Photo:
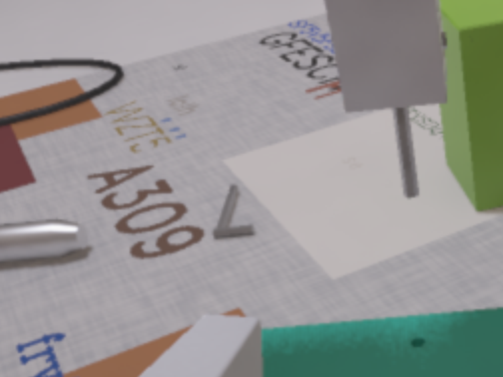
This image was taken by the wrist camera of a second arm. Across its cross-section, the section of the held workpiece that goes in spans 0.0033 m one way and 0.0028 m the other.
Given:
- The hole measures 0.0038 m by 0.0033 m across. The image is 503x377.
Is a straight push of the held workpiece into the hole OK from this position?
Not yet. Swing the held workpiece's tail end 13° closer to the camera, pivoting on its lower end. Shift the held workpiece 3.3 mm left and 0.6 mm farther from the camera. Then guide it straight in.
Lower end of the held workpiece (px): (411, 196)
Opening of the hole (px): (417, 342)
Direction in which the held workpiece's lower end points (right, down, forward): [0.10, 0.93, 0.34]
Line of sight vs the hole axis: 53°
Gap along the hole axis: 38.1 mm
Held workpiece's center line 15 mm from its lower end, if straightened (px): (402, 130)
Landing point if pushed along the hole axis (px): (432, 341)
